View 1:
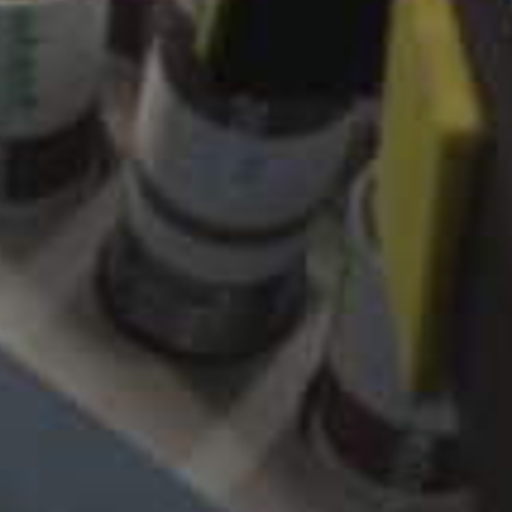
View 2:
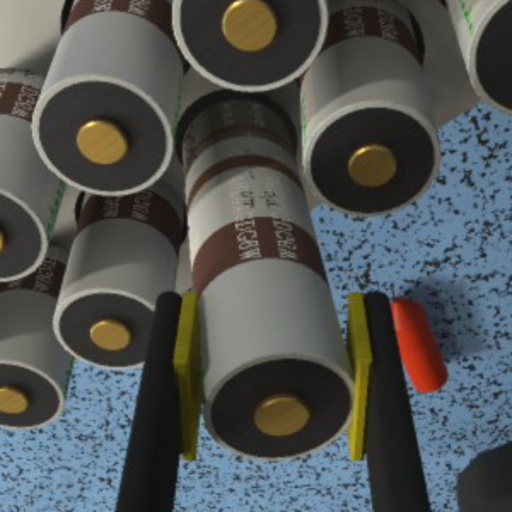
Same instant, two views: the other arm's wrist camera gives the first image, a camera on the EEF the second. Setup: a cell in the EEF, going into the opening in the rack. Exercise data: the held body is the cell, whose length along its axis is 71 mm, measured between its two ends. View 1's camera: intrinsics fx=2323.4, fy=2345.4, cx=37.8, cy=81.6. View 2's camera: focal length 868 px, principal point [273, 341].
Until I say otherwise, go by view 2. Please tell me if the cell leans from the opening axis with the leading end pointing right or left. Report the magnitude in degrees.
6° left
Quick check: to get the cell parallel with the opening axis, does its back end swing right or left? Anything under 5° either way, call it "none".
left
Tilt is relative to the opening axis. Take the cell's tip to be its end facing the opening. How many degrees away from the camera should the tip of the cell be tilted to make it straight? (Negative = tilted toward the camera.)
-4°
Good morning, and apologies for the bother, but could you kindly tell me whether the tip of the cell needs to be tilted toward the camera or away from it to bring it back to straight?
Toward
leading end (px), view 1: [201, 272]
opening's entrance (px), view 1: [201, 279]
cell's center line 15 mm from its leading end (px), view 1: [222, 194]
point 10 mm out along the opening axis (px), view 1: [207, 220]
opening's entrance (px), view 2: [236, 144]
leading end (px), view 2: [236, 149]
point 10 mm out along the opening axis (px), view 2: [234, 174]
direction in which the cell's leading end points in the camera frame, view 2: [-0.12, -0.66, 0.74]
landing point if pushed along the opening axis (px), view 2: [237, 145]
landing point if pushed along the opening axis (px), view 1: [200, 280]
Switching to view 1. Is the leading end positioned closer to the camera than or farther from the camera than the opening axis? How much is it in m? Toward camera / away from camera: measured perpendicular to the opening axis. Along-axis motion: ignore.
0.0002 m closer
